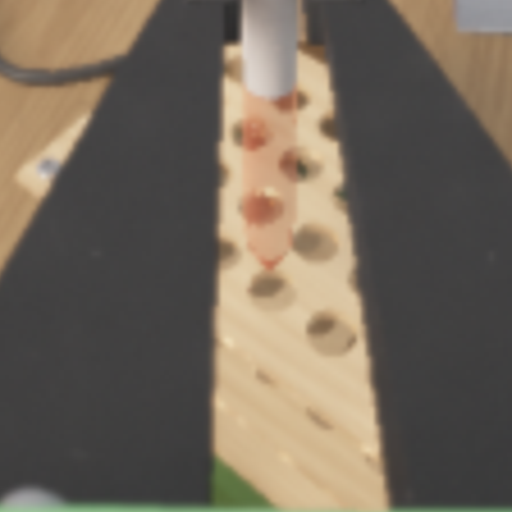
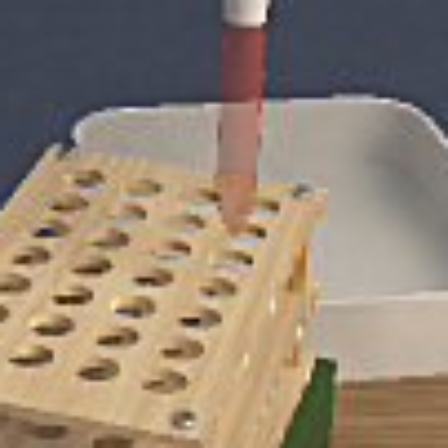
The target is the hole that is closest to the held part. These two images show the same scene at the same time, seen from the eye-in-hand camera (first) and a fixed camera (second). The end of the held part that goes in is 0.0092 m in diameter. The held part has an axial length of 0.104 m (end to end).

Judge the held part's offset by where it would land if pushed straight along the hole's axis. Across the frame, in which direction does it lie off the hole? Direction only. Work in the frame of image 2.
right
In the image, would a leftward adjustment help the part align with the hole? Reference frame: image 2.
Yes
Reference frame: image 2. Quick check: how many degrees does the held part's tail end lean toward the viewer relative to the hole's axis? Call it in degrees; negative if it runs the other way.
-1.0
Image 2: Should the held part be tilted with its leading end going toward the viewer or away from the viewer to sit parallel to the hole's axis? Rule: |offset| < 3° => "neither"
neither
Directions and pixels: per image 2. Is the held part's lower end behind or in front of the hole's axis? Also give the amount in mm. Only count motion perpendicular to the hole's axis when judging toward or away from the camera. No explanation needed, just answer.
1.1 mm behind
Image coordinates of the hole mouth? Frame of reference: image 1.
(272, 290)
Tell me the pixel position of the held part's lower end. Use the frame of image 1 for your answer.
(269, 266)
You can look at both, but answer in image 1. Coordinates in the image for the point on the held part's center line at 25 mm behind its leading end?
(269, 180)
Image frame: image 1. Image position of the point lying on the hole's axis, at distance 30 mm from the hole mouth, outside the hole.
(270, 193)
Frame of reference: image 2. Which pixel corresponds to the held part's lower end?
(233, 234)
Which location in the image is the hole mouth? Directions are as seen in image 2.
(214, 287)
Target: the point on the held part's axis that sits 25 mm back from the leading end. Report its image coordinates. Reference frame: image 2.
(238, 131)
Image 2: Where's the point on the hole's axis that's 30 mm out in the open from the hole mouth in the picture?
(222, 166)
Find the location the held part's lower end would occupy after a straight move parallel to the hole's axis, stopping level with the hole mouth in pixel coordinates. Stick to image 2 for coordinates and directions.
(229, 286)
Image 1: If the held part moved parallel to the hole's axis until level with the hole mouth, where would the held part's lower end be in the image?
(270, 306)
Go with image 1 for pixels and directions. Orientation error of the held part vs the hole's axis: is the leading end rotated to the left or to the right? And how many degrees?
1.1° left
